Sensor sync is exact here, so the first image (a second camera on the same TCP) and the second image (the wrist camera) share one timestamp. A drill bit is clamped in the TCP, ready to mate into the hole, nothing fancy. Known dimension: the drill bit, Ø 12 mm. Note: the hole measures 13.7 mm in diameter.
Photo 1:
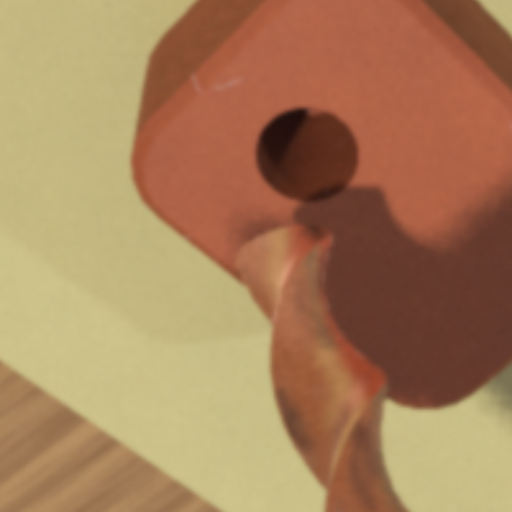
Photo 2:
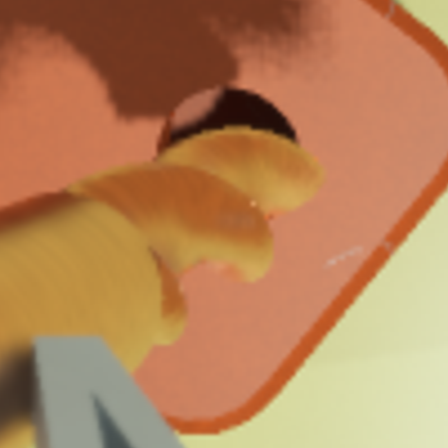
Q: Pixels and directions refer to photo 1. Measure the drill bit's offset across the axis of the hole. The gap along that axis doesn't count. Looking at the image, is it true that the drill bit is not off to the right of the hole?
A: Yes
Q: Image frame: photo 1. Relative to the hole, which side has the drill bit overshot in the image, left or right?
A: Left
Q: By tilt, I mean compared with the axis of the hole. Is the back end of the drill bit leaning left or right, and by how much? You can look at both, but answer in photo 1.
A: Right, 9.5°
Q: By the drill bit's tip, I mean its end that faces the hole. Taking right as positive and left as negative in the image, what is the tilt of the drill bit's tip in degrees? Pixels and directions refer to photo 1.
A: -9.5°
